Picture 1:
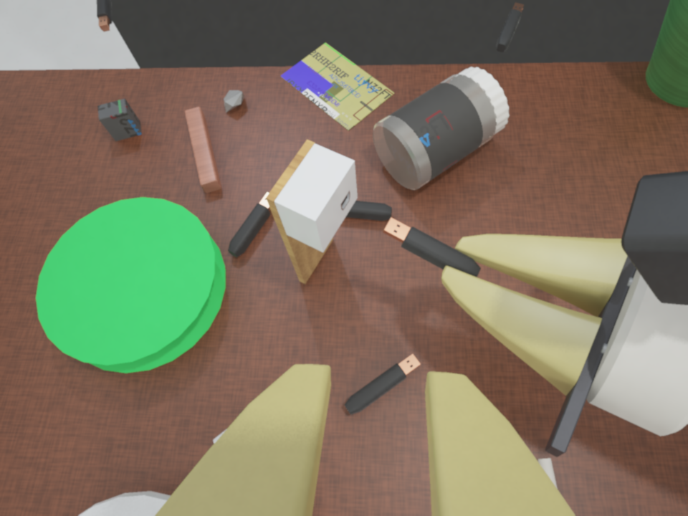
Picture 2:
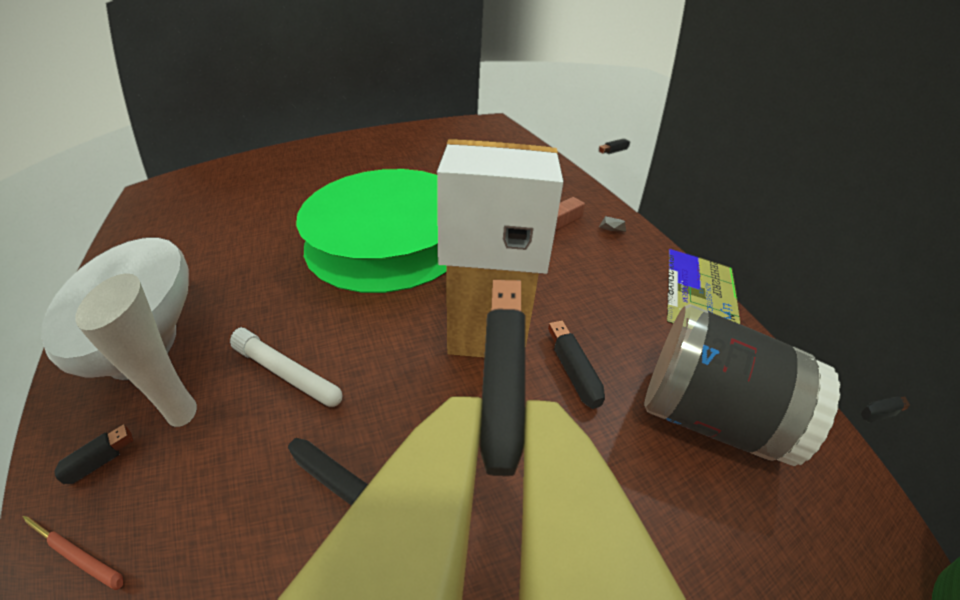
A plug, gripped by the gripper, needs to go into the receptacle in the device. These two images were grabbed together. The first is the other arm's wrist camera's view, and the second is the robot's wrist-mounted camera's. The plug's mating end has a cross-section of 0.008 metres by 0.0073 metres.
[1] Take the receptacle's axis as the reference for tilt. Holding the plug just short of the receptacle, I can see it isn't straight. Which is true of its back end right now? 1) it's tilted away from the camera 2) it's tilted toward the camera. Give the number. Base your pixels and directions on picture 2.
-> 1

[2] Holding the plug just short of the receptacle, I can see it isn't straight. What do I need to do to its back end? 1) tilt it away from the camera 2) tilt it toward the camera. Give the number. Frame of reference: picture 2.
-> 2

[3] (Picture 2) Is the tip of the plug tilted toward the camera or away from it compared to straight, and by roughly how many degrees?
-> Toward the camera, 11.1°

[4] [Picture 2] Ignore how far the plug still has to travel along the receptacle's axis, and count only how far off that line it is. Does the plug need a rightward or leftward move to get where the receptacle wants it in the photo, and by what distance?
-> Rightward, 3.0 mm

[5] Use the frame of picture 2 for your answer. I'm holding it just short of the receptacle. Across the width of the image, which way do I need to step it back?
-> To the right.

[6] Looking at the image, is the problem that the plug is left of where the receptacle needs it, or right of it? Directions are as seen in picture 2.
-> It's left of it.
